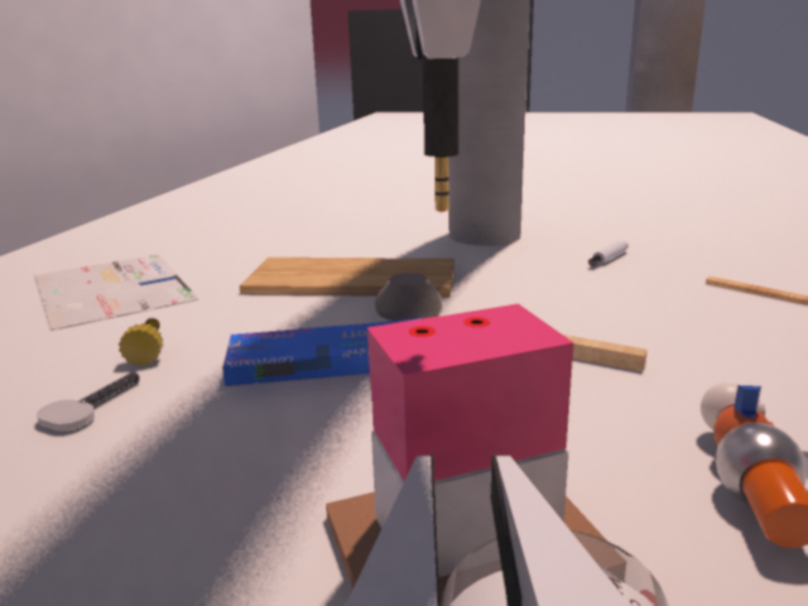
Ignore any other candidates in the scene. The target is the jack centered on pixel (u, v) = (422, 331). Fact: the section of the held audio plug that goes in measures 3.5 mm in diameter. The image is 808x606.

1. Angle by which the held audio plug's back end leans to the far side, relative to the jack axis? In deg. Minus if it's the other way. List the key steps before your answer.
If it were straight, the held audio plug would be seen about 76° from end-on
It's seen about 76° from end-on
Its back end leans 76 - 76 = 0°
So: 0

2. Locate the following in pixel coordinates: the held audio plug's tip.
(441,211)

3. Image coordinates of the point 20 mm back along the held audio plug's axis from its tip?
(441,129)

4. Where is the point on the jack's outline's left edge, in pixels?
(415,331)

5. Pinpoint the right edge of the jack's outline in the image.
(429,331)

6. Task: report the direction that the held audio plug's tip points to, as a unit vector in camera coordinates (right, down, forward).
[0.02, 0.93, 0.36]

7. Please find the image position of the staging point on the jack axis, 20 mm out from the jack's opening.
(420,260)

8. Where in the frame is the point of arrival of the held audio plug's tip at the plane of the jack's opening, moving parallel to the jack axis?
(442,333)

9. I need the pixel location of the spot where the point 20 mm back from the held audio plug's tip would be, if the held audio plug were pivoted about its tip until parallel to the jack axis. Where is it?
(441,129)

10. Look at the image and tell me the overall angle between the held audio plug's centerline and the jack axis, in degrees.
0 degrees
